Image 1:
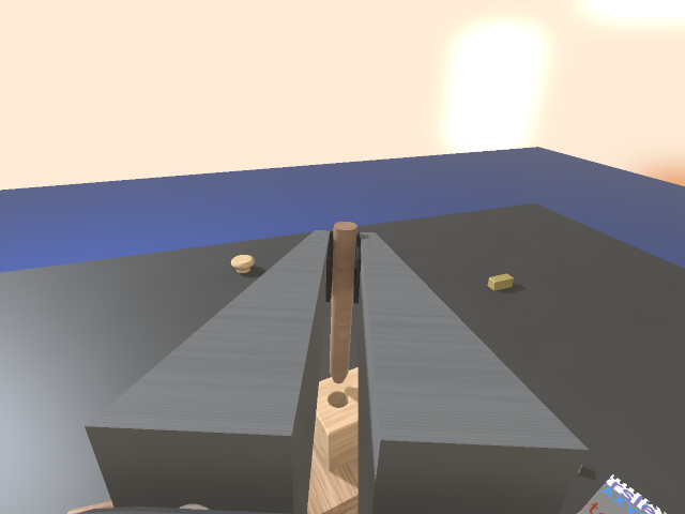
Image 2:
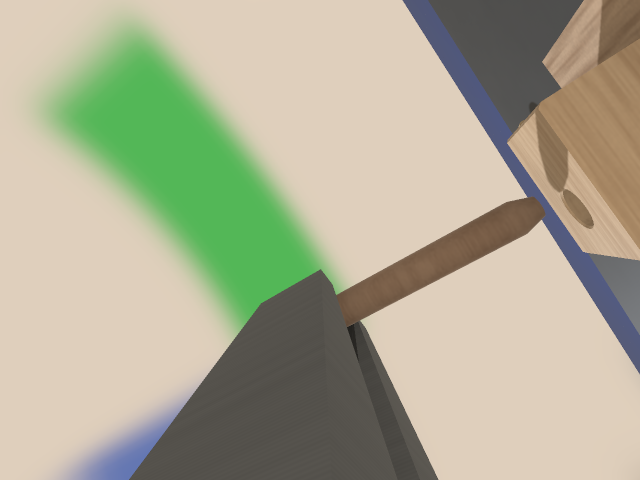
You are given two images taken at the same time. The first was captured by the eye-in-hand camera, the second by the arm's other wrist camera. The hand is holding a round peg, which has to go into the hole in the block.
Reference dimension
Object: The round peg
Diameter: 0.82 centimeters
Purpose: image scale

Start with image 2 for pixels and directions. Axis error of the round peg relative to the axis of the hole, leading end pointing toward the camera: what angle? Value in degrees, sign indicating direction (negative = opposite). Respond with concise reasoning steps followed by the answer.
If it were straight, the round peg would be seen about 76° from end-on
It's seen about 75° from end-on
Its tail end leans 76 - 75 = 1° toward the camera, so its leading end points away from the camera
=> -1

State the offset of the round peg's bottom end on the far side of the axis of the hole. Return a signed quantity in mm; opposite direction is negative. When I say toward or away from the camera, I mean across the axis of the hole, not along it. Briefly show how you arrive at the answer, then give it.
Image 2: leading end at [538, 206], hole at [576, 208]
Image 1: leading end at [338, 379], hole at [338, 399]
Let g be the gap along the axis, d the offset away from image 2's camera, and s the offset downward in image 2
s ≈ -4.1 mm
In image 2 it looks 5.3 mm out along the axis: 0.96 g + 0.29 d + 0.01 s = 5.3
In image 1 it looks 0.0 mm across the axis (right is positive): -0.55 d - 0.84 s = 0.0
Solving: g = 3.7 mm, d = 6.3 mm
=> +6.3

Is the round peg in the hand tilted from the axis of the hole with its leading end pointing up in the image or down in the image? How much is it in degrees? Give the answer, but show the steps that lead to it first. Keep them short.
Leading end at [538, 206]
30 mm back along its center line: [413, 272]
If it were straight, that would be at [416, 275]
The difference has a component of 3.9 px up in the image
At about 4.33 px/mm, that's 3.9 / 4.33 = 0.9 mm
Its tail end leans asin(0.9 / 30) = 2° that way, so its leading end points down in the image
=> Down, 2°

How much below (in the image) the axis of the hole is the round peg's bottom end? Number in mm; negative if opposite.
-4.1
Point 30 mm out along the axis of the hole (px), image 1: [338, 342]
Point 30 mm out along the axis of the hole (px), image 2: [438, 284]
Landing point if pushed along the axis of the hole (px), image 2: [554, 196]
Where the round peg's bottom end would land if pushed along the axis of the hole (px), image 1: [338, 385]

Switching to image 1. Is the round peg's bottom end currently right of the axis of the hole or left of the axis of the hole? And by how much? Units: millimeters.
0.0 mm
